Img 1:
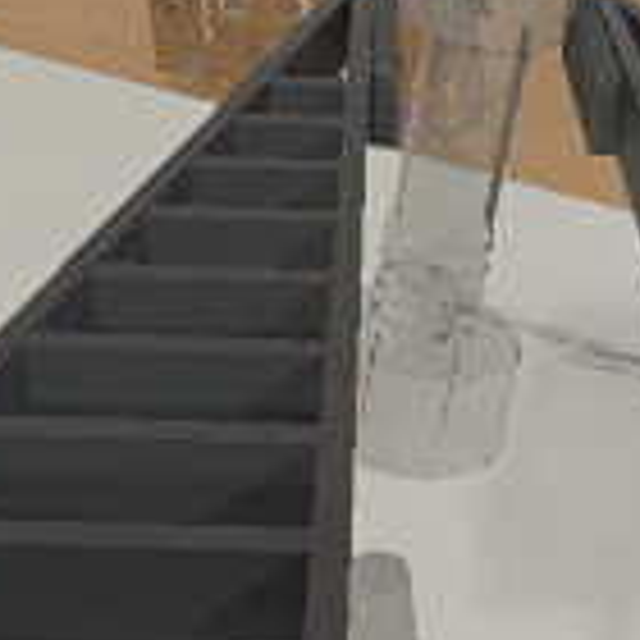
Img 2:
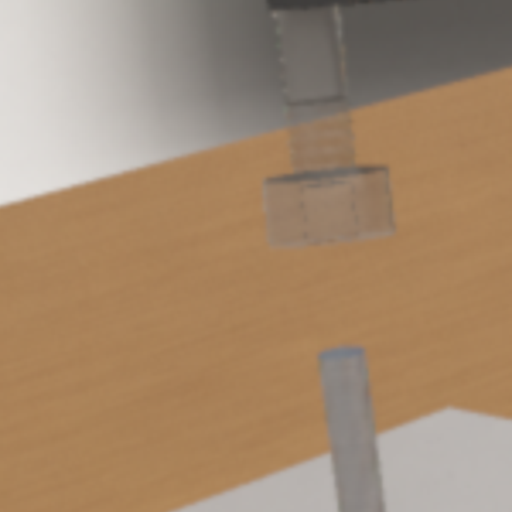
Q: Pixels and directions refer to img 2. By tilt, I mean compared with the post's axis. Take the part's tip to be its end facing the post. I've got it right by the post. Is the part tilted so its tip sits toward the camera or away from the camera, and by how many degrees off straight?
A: Tip toward the camera, 15°
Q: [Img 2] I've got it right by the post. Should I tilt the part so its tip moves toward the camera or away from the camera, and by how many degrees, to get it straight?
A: Tip away from the camera, 15°
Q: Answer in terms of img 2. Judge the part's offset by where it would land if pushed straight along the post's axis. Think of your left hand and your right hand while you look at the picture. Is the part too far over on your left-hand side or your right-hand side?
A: It's too far over on the right-hand side.
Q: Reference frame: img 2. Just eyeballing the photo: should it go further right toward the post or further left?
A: It should go further left.
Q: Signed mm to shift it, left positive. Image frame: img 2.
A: 1 mm
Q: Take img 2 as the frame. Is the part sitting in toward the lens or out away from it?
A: out
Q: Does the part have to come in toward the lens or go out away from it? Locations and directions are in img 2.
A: in
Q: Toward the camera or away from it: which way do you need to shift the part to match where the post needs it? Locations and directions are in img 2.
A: Toward
